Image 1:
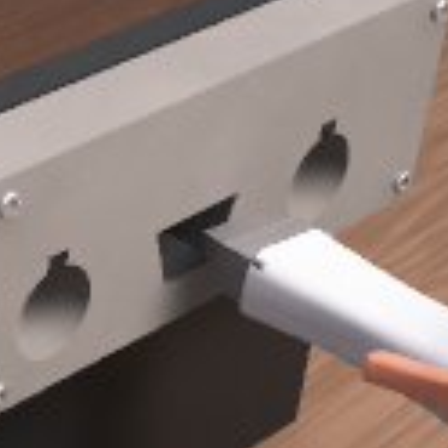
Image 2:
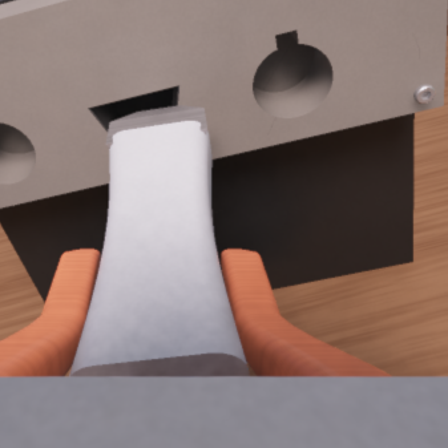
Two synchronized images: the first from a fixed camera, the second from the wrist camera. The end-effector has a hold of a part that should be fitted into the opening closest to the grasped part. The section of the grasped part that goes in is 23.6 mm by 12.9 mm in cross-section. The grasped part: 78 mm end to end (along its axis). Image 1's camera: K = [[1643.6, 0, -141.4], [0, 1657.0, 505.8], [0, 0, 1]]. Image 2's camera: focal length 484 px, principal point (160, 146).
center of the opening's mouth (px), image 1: (194, 242)
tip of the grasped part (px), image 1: (219, 238)
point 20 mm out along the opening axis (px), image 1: (267, 280)
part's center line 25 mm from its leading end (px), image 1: (310, 288)
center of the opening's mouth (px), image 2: (140, 119)
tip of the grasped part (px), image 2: (161, 119)
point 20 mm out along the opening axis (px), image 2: (139, 158)
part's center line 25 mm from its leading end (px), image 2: (161, 171)
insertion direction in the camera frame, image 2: [-0.02, -0.51, 0.86]
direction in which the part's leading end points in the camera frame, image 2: [0.00, -0.52, 0.85]
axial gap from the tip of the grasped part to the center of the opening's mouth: 2 mm
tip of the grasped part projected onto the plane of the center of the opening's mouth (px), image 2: (160, 115)
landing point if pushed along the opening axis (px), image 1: (211, 234)

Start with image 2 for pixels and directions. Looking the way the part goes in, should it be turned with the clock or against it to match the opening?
Against it

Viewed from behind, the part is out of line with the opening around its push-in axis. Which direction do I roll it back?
Counterclockwise

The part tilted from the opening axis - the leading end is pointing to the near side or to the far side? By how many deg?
0.7° to the near side

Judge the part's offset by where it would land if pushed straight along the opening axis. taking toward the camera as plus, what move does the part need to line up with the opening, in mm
-1 mm

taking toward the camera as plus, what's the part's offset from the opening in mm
+1 mm

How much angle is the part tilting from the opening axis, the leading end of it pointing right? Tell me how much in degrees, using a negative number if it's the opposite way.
1.1
